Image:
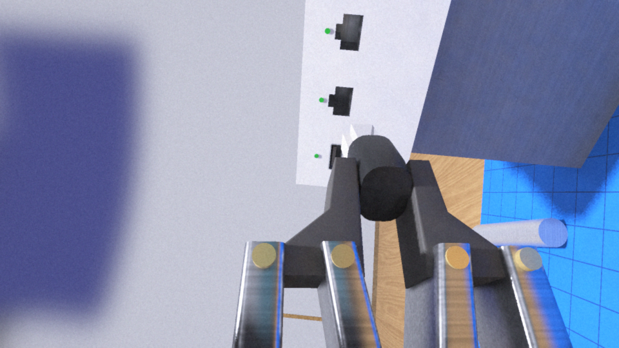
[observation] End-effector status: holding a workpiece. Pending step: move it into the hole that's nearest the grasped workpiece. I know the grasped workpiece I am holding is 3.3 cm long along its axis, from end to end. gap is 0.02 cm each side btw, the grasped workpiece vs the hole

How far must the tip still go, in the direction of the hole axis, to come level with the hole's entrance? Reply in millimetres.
32.5 mm

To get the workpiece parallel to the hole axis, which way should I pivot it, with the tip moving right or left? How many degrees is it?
7 degrees right

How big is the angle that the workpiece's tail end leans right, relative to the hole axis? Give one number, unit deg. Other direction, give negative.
7

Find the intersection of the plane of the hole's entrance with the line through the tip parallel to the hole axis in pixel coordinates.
x=354, y=103

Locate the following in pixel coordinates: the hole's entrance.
x=342, y=101

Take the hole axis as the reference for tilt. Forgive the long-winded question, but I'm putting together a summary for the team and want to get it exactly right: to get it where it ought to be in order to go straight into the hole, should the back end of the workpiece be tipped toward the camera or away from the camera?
Away

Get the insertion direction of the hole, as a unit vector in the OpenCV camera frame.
[0.07, -0.54, 0.84]

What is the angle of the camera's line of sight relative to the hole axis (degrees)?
21

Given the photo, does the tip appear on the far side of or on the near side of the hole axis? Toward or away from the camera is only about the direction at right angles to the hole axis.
Far side

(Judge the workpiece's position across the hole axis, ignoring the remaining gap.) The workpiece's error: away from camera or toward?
Away from the camera.

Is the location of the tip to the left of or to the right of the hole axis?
Right

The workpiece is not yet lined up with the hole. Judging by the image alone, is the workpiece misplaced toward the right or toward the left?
Toward the right

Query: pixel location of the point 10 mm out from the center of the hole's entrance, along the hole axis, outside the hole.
x=343, y=111

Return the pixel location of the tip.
x=359, y=141

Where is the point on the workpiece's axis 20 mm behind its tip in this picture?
x=372, y=170
